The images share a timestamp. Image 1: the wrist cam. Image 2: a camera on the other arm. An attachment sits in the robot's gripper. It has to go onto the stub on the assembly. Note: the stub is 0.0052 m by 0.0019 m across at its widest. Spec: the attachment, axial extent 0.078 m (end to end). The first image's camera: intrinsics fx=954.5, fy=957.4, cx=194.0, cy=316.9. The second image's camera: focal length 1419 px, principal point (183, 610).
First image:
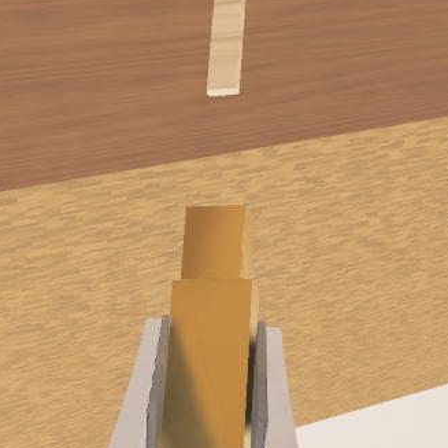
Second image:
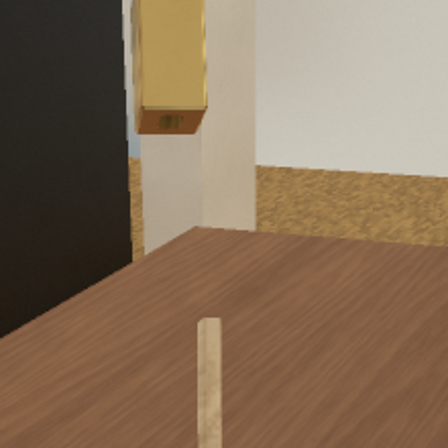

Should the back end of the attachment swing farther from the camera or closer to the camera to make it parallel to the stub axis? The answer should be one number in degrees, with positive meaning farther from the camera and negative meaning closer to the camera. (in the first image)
-1
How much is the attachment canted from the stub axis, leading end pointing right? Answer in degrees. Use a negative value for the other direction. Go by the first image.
0
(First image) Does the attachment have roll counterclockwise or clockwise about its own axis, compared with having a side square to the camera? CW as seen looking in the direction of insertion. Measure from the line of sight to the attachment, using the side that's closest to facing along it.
Counterclockwise
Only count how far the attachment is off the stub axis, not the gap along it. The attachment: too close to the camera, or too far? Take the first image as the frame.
Too far
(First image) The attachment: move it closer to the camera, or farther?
Closer
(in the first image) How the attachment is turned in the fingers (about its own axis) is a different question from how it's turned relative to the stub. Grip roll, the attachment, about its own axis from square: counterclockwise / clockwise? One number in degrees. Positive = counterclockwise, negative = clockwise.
+14
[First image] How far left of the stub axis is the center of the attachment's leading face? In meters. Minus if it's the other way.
-0.0010
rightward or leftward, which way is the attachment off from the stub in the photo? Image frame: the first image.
rightward
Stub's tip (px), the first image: (222, 92)
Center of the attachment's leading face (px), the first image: (220, 211)
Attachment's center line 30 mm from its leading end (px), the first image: (208, 400)
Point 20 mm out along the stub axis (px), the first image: (214, 207)
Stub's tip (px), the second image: (209, 321)
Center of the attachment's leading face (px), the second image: (170, 122)
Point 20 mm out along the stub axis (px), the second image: (208, 113)
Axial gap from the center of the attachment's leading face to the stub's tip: 0.0191 m
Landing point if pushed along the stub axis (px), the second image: (171, 320)
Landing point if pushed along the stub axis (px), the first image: (228, 104)
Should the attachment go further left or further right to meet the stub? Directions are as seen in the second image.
right
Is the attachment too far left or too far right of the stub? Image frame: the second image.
left
